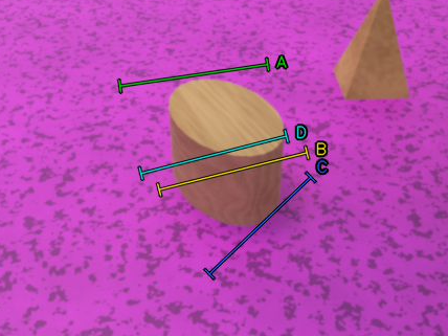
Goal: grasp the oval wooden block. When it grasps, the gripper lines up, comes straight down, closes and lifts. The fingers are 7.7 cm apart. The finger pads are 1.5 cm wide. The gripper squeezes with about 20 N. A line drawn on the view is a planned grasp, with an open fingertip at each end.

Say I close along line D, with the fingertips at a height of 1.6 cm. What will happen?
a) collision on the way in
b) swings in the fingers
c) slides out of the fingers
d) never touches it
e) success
e
